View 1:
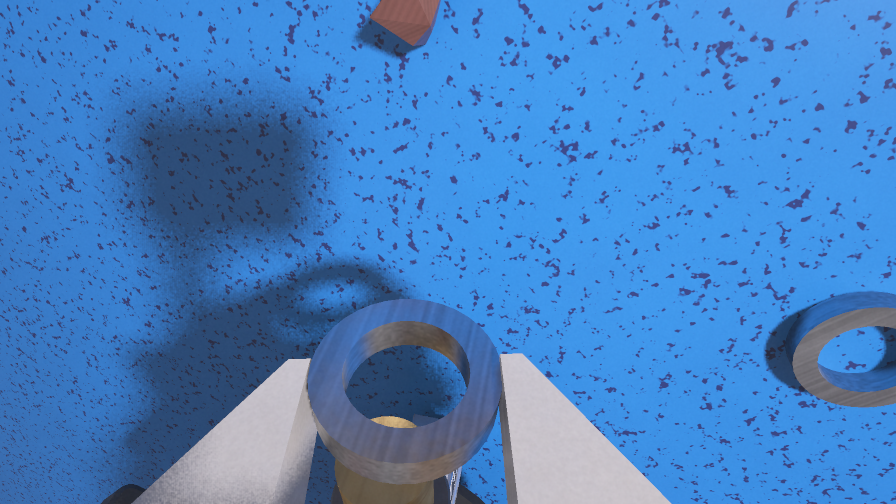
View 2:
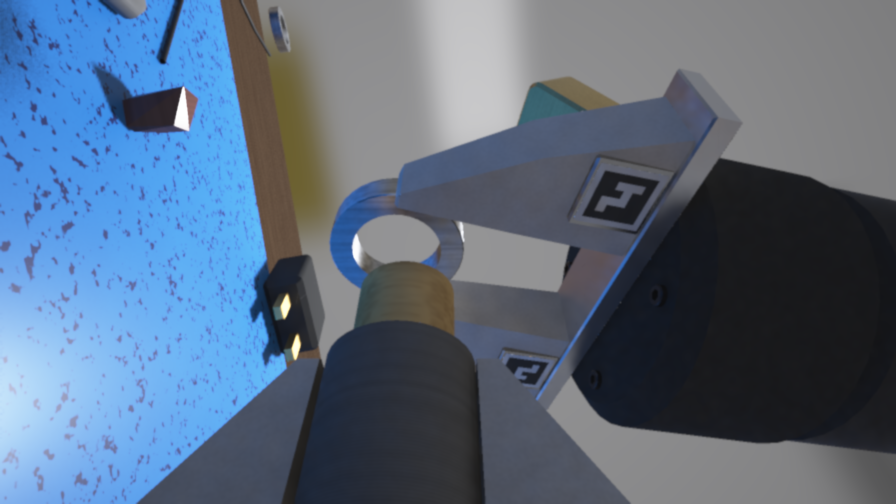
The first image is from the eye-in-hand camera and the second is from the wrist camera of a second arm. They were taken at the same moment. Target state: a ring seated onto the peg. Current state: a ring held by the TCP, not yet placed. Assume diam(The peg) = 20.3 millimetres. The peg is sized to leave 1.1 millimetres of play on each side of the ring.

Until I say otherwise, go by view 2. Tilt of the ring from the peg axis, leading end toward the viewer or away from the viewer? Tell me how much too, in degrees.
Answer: 3° toward
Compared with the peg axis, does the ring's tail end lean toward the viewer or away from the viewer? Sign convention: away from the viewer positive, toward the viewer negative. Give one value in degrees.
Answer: 3
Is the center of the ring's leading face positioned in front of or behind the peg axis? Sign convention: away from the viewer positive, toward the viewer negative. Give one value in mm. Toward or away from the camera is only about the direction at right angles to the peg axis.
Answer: 5.4
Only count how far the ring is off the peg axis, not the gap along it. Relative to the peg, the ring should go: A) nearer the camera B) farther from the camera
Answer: A
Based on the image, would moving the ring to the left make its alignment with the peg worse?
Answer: Yes
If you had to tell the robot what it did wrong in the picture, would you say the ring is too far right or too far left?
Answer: I'd say it's too far left.
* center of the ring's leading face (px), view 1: (406, 393)
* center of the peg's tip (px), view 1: (384, 460)
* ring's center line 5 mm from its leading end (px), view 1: (406, 377)
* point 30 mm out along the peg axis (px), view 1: (369, 375)
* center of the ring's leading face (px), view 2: (397, 251)
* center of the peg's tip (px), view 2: (407, 295)
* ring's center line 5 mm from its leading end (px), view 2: (398, 239)
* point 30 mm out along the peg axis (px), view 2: (414, 212)
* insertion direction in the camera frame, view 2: [0.00, 0.66, -0.75]
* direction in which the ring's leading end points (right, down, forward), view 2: [0.01, 0.62, -0.78]
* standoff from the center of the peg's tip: 20.2 mm
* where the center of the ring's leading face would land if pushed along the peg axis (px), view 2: (390, 310)
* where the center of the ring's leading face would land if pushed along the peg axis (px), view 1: (411, 446)
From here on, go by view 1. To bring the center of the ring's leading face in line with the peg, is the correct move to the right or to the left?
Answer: left
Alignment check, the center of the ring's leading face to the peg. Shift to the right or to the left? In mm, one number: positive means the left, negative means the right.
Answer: 6.1
